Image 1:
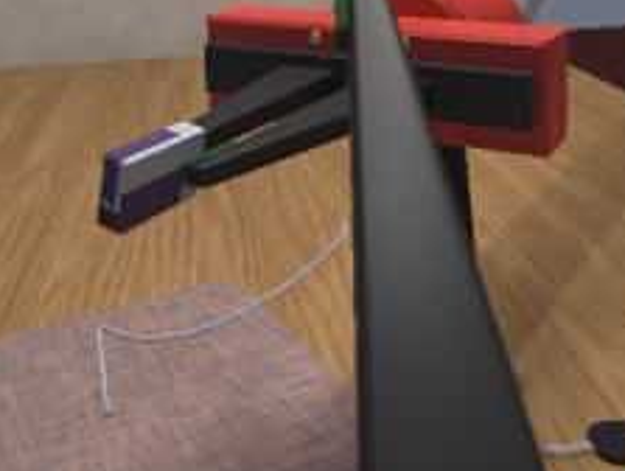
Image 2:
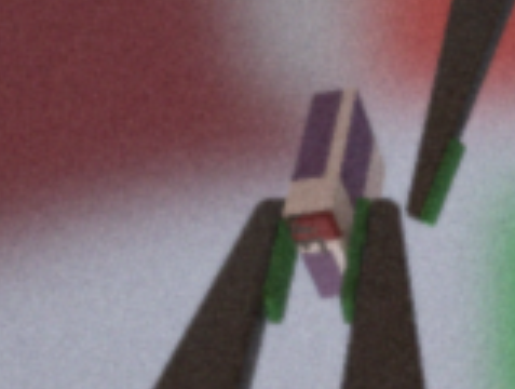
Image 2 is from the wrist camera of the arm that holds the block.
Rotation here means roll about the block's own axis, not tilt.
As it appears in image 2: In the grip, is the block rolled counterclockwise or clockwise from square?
counterclockwise
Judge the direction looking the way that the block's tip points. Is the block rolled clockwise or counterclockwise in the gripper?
counterclockwise
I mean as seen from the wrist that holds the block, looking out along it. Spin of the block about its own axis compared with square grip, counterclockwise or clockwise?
counterclockwise
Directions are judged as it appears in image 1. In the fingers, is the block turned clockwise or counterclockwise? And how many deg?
clockwise, 11°
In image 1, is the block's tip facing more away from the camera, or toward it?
toward
